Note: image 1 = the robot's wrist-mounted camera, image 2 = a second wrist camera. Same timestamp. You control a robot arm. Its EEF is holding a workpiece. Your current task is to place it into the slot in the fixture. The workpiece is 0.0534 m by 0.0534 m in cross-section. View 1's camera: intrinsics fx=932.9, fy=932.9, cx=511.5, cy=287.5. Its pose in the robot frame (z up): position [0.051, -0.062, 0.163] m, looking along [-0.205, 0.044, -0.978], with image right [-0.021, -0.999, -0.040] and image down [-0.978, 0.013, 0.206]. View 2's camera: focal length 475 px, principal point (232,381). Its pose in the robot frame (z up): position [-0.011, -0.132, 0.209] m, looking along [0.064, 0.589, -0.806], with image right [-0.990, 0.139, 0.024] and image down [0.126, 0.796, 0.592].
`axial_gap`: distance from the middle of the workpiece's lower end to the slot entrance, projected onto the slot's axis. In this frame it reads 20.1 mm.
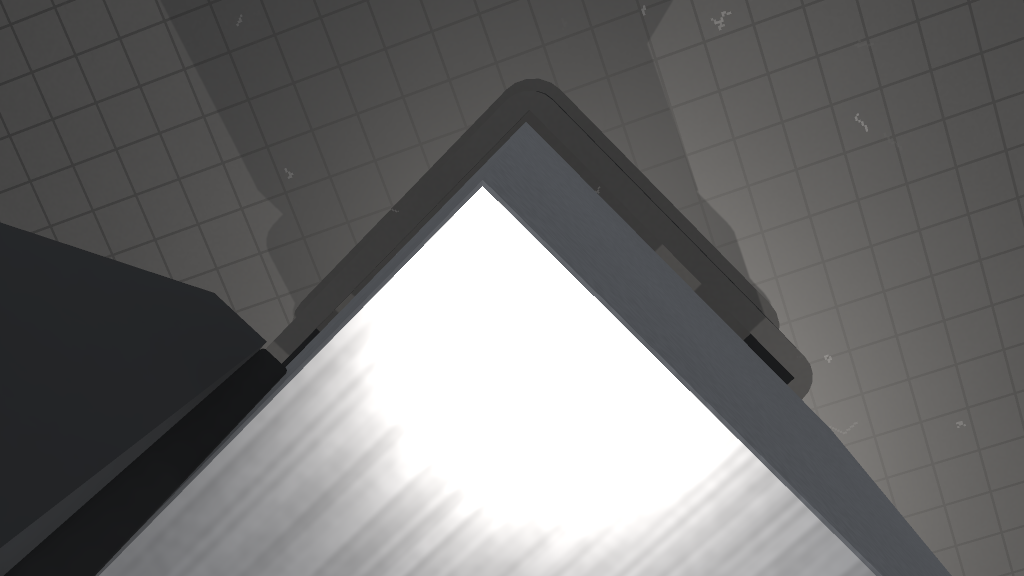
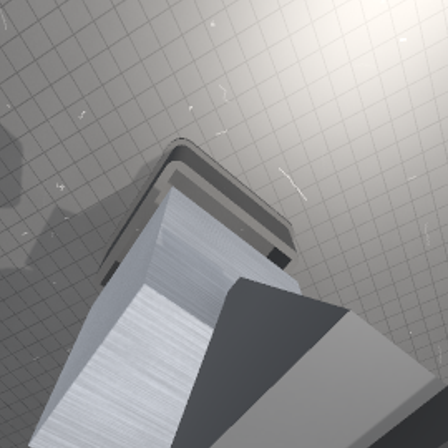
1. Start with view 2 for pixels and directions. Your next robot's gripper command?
It's lined up and straight, so slide it straight in.
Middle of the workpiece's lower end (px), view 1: (526,425)
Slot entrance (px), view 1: (529,376)
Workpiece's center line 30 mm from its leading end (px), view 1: (519,536)
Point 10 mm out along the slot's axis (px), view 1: (528,398)
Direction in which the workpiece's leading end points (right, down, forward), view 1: [0.04, -0.21, 0.98]
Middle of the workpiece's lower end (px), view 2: (193,294)
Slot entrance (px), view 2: (194,272)
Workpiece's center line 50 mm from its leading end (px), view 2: (185,374)
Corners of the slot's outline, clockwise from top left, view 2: (176,168), (292,259), (209,353), (99,284)
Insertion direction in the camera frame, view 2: [-0.02, -0.59, 0.81]
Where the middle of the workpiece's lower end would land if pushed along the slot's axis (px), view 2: (195,271)
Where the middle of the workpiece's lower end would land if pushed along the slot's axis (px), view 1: (530,377)
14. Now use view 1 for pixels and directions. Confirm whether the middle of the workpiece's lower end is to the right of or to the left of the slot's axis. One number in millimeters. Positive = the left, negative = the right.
-0.1
